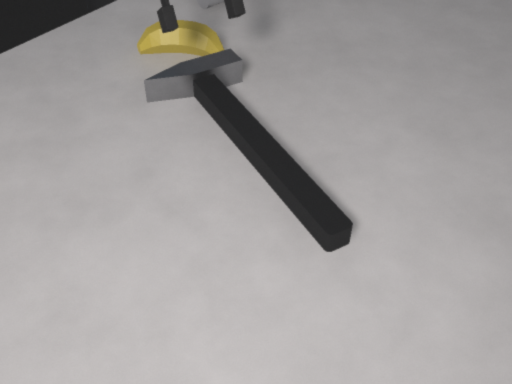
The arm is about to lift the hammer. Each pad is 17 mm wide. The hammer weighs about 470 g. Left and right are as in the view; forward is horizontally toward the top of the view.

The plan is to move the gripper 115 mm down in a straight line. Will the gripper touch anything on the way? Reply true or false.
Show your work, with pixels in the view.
Path of the gripper's tip: [204, 23] to [210, 126]
Height above the table: 82 mm to -33 mm
After 60 mm, a finger hits the hammer at [228, 63].
Answer: true
